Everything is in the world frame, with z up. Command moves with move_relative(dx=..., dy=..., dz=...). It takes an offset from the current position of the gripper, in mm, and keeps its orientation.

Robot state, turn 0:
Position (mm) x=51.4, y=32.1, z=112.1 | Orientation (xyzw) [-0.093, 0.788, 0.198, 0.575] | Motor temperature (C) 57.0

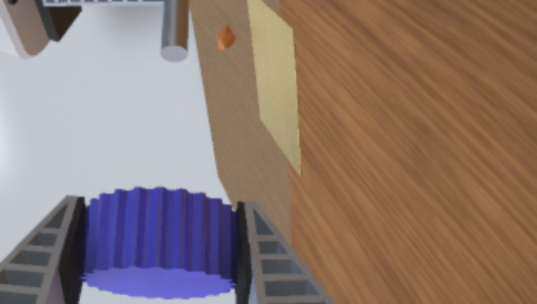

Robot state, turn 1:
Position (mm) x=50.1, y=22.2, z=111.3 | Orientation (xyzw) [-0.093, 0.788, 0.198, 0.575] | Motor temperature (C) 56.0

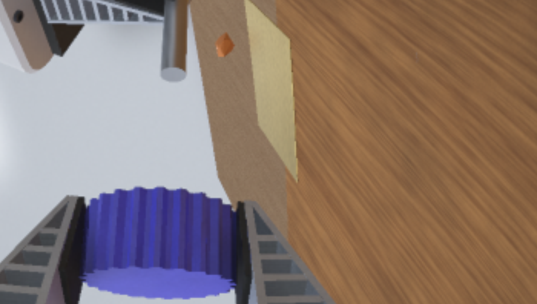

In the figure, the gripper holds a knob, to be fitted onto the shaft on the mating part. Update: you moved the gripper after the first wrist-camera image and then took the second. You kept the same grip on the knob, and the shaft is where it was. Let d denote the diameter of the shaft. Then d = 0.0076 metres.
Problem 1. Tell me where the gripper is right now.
x=50.1, y=22.2, z=111.3
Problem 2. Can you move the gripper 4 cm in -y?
move_relative(dx=0.0, dy=-40.0, dz=0.0)
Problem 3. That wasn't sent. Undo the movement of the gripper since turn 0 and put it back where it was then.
move_relative(dx=1.3, dy=9.9, dz=0.8)
